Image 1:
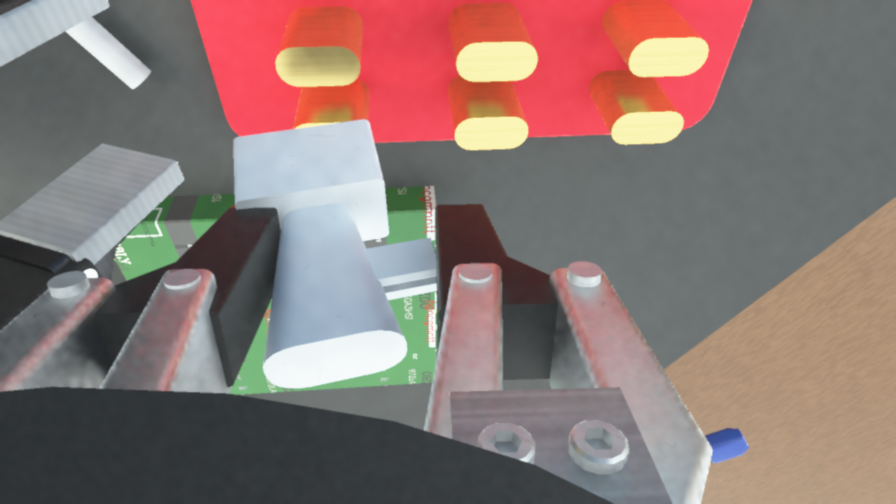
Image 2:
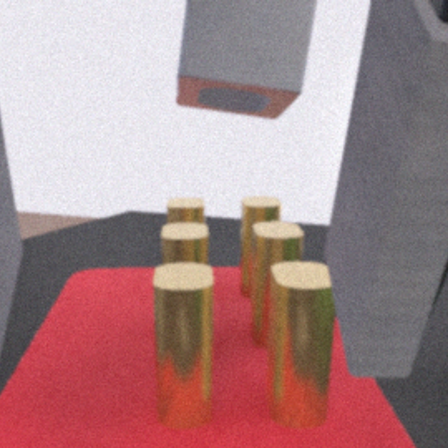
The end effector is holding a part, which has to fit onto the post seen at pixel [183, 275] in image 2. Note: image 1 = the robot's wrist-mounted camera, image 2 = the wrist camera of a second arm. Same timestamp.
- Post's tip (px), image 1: (318, 66)
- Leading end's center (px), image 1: (308, 158)
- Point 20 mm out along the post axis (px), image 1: (310, 110)
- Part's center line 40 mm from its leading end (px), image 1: (331, 314)
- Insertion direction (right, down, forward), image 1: [-0.08, -0.70, 0.71]
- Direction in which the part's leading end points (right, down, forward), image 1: [-0.24, -0.78, 0.58]
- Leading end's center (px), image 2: (232, 100)
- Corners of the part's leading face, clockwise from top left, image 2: (176, 76), (303, 94), (277, 120), (175, 105)
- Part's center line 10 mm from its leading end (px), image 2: (243, 28)
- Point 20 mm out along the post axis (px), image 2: (182, 149)
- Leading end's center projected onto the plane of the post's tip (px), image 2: (229, 276)
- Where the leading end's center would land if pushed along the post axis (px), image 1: (319, 96)
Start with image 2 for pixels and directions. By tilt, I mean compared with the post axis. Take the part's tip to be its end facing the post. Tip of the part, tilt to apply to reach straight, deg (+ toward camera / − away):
-10°
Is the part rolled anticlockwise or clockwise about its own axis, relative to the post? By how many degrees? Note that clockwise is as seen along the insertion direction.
Anticlockwise, 1°
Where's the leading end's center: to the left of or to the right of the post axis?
Right
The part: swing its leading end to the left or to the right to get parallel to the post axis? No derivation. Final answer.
Right
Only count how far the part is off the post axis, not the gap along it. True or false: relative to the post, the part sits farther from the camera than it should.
False
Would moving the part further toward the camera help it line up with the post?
No
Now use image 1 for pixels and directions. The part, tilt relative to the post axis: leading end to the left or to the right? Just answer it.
Left
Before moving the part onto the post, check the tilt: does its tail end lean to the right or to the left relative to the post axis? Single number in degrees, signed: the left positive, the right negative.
-11
